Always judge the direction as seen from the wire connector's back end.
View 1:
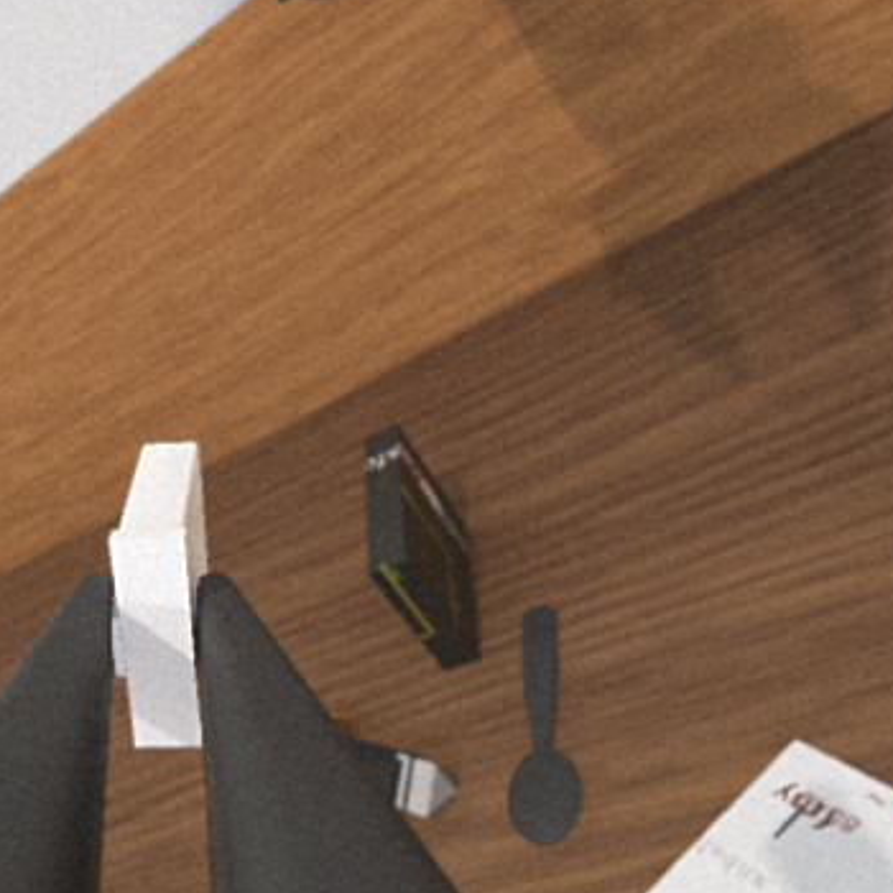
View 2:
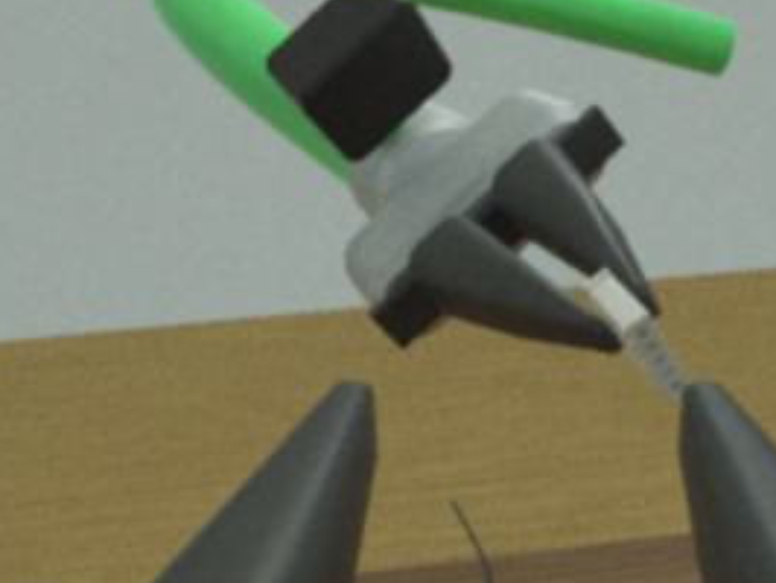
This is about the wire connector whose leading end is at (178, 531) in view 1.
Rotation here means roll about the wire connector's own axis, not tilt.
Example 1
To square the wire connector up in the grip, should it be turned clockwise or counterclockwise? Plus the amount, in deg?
Clockwise, 5°

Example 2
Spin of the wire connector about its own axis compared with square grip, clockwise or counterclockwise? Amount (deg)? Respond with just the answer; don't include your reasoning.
Counterclockwise, 5°

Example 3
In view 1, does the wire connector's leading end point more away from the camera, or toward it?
Away
